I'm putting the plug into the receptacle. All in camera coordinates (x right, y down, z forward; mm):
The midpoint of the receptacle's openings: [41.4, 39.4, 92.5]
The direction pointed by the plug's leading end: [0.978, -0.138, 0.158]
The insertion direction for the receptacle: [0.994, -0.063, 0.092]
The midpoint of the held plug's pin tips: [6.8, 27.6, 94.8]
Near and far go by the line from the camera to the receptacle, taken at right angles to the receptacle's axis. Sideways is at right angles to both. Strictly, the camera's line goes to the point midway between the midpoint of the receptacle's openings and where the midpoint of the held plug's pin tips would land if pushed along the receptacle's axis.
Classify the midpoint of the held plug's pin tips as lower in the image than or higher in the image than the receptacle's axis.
Higher

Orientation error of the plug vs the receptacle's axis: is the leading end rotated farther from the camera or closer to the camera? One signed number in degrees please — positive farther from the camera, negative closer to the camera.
2

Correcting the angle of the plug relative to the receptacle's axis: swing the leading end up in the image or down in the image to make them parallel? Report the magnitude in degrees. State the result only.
Down, 5°
